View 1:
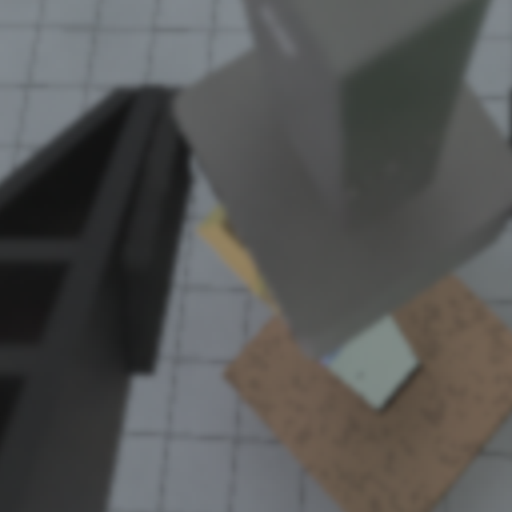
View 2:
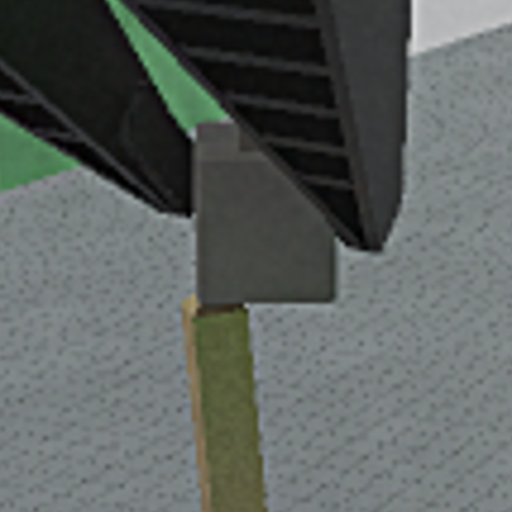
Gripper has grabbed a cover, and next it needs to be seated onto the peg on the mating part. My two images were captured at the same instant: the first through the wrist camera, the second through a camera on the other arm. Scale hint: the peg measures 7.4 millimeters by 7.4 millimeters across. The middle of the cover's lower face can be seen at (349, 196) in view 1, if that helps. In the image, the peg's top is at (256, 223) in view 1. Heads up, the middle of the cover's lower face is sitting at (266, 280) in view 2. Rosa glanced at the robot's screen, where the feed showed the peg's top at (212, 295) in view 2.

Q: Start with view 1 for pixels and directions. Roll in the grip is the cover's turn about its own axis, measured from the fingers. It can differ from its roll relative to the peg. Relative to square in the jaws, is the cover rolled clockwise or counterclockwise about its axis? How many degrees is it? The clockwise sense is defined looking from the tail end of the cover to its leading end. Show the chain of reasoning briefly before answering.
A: Across its leading end, its midline runs from (251, 260) to (443, 135)
Square in the fingers, that would run from (236, 196) to (463, 196)
So it's rolled about 32° counterclockwise
Answer: 32 deg counterclockwise
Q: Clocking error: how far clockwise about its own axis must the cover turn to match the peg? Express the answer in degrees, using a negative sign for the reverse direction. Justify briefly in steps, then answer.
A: Across its leading end, its midline runs from (251, 260) to (443, 135)
Matched to the peg, that would run from (268, 284) to (426, 114)
So it's rolled about 14° clockwise
Answer: -14
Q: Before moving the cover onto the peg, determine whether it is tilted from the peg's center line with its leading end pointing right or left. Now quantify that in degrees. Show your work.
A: Leading end at (349, 196)
30 mm back along its center line: (349, 100)
If it were straight, that would be at (293, 87)
The difference has a component of 55.1 px right
At about 17.21 px/mm, that's 55.1 / 17.21 = 3.2 mm
Its tail end leans asin(3.2 / 30) = 6° that way, so its leading end points left
Answer: 6 deg left
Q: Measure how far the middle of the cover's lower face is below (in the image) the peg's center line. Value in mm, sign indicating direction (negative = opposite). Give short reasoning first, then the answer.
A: Leading end at (349, 196), peg at (256, 223)
Gap along the axis ≈ 2.2 mm
Pushed straight on, it lands at (352, 202)
Its miss has a component of 18.1 px up in the image
Scale that way ≈ 13.23 px/mm
Offset = 18.1 / 13.23 = 1.4 mm
Answer: -1.4
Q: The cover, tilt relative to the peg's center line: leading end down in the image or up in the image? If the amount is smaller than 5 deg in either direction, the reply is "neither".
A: neither
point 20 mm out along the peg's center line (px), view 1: (205, 164)
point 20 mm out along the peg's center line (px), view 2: (197, 146)
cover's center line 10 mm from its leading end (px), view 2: (266, 207)
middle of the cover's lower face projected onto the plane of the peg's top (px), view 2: (268, 296)
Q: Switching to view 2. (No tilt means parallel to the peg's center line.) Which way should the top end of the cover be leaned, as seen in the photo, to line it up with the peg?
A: Left
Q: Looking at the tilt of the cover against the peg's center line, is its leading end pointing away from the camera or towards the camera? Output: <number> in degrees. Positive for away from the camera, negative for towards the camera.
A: 5
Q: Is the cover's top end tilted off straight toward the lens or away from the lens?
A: Toward the lens, 5 degrees.
